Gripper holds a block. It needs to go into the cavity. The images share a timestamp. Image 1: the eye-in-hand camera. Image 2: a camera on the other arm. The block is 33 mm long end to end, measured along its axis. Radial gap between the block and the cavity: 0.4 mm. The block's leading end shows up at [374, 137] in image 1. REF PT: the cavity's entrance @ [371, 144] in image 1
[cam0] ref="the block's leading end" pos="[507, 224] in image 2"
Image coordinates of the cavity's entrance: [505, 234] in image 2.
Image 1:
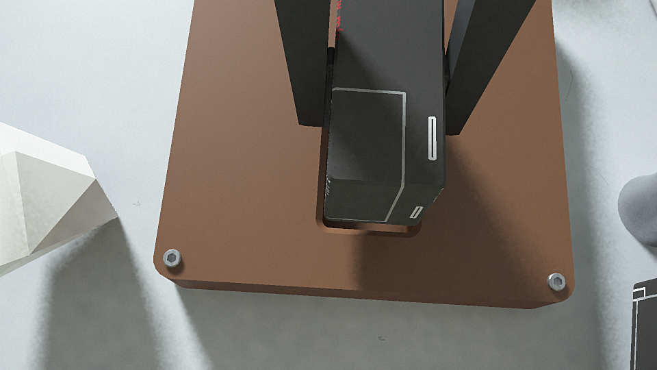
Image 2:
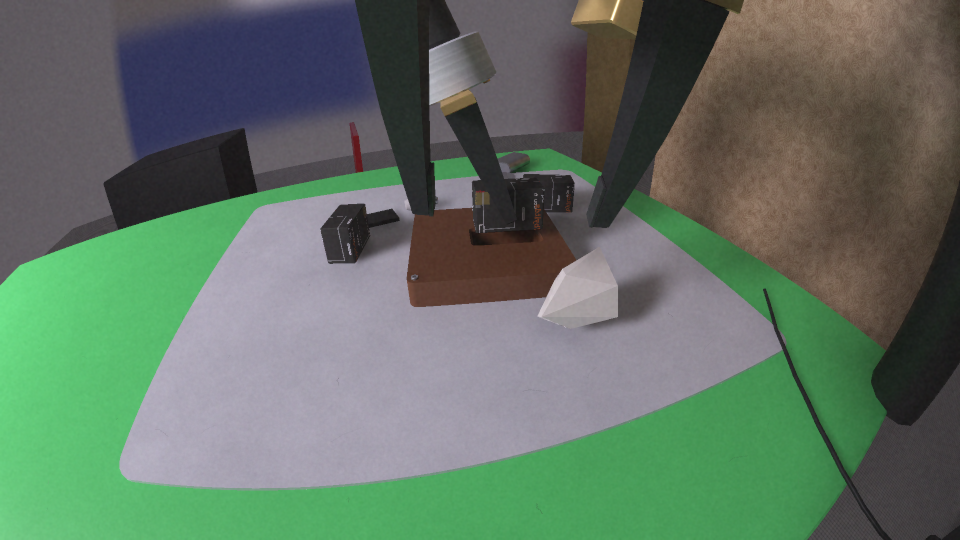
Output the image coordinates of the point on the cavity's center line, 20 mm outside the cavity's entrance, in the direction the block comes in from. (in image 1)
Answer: [379, 116]
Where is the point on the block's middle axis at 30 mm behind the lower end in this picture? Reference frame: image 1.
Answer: [387, 86]
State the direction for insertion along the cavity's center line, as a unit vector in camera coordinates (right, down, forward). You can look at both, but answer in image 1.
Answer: [-0.03, 0.31, 0.95]
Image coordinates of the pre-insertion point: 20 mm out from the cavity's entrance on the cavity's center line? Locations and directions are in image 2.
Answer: [505, 211]
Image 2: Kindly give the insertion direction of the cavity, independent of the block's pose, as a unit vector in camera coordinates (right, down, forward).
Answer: [0.02, 0.87, 0.50]
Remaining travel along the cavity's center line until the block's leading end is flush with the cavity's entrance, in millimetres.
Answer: 9 mm
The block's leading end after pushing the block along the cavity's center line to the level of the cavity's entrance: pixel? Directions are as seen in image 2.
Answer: [506, 234]
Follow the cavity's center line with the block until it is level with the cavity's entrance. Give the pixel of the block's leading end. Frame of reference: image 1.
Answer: [370, 148]
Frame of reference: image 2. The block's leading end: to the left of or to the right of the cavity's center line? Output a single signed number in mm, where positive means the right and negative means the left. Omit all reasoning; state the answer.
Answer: +1
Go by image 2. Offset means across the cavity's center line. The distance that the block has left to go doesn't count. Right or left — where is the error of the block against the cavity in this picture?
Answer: Right
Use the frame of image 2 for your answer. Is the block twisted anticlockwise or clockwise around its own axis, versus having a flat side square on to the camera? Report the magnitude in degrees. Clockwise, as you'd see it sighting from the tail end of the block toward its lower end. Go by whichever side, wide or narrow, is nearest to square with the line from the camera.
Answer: anticlockwise, 10°
